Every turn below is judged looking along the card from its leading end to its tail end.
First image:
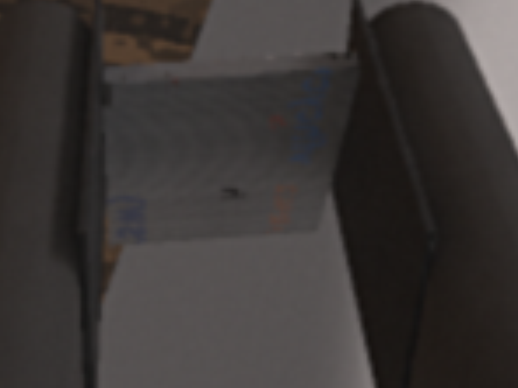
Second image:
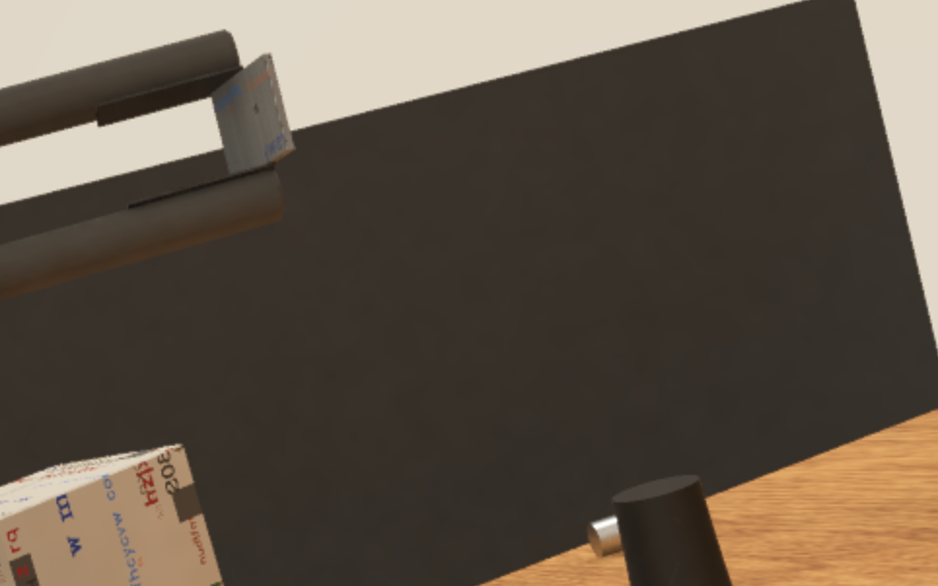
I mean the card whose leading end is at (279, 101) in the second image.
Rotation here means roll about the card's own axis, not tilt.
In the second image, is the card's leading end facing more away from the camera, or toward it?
toward
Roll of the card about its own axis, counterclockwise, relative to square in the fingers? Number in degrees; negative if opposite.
-4.6
